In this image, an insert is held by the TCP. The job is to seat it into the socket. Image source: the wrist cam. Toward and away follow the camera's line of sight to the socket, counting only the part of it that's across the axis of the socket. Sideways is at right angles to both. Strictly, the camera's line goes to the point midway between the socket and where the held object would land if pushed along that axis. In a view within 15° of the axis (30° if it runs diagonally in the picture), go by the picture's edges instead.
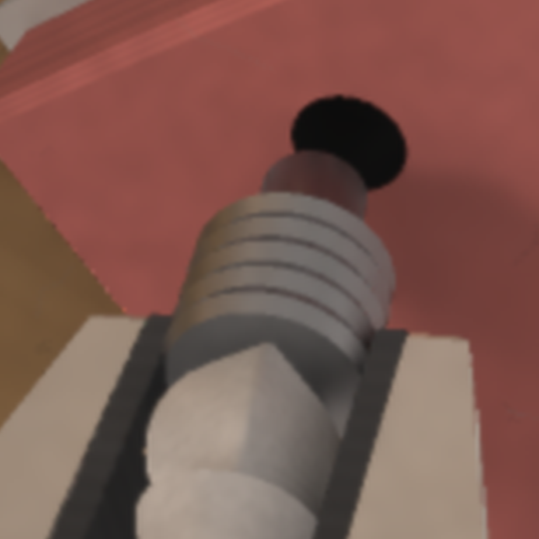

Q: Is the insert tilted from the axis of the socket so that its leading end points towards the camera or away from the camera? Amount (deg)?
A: 2 degrees away
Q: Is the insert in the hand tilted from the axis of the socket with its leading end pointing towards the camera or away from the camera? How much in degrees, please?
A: 2 degrees away
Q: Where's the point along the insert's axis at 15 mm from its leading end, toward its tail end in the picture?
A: (276, 340)
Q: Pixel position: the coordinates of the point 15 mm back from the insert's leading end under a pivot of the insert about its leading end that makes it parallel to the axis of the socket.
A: (256, 340)
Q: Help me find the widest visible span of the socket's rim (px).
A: 120
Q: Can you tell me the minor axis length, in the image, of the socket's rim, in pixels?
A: 92
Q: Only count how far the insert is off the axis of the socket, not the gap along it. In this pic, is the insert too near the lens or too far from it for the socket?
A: Too far
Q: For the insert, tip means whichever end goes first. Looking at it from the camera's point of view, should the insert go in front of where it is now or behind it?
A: front
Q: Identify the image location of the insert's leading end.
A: (315, 191)
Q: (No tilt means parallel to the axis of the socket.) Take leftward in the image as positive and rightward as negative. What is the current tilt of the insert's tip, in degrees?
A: 5°
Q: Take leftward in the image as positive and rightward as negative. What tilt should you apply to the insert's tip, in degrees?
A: -5°
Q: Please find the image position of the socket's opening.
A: (348, 144)
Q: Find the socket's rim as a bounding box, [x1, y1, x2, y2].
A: [290, 95, 406, 192]
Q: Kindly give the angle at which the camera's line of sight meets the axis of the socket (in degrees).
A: 40
